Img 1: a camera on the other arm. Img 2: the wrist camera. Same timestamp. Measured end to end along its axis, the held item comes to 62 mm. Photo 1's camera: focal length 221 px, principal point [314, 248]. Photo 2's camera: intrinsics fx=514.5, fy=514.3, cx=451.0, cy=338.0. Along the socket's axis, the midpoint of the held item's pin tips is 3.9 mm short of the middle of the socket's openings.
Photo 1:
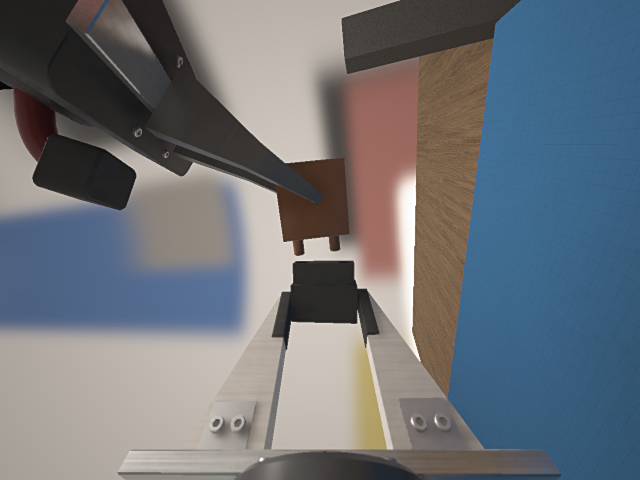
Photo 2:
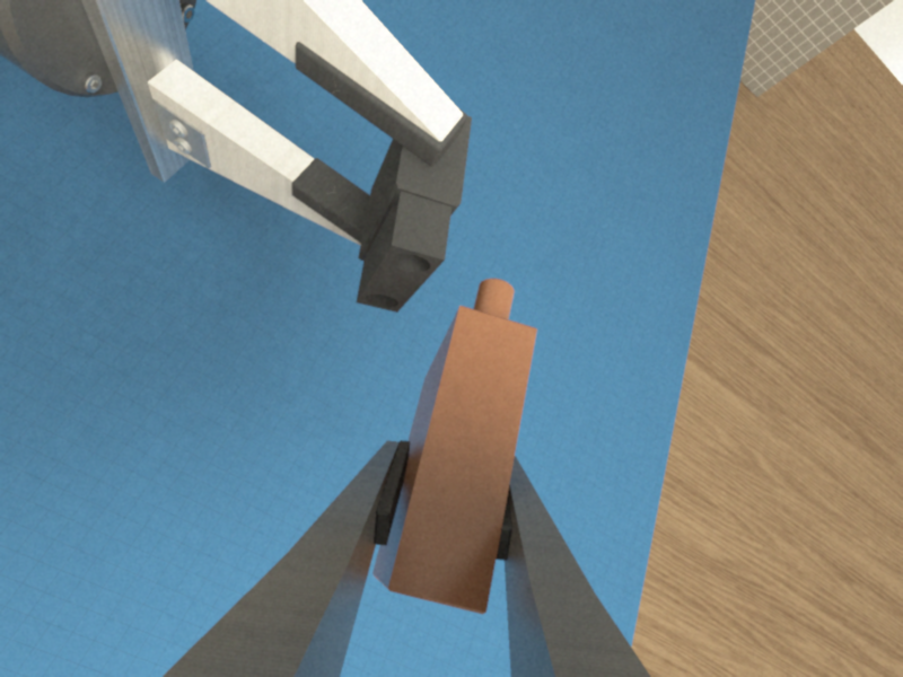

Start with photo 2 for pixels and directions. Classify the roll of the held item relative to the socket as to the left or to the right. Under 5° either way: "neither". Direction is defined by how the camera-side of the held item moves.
left
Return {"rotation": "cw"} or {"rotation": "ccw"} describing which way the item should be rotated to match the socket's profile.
{"rotation": "cw"}
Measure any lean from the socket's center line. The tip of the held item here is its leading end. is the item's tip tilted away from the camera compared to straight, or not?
yes
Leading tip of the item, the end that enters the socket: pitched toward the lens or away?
Away
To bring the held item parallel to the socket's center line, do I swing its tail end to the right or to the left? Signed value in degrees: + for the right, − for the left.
+7
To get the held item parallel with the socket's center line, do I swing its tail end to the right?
yes
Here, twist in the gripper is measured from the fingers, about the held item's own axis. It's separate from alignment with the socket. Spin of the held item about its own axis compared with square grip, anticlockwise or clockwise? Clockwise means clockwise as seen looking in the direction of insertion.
clockwise
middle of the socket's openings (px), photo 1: [323, 262]
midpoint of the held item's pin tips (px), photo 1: [317, 252]
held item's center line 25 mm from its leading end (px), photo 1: [313, 218]
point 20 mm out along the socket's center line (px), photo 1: [323, 230]
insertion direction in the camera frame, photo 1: [0.02, 1.00, 0.09]
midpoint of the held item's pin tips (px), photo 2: [482, 311]
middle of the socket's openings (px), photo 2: [394, 284]
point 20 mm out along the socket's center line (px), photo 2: [381, 363]
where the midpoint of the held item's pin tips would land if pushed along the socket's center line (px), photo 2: [483, 296]
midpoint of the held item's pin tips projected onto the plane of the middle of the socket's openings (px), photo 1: [317, 257]
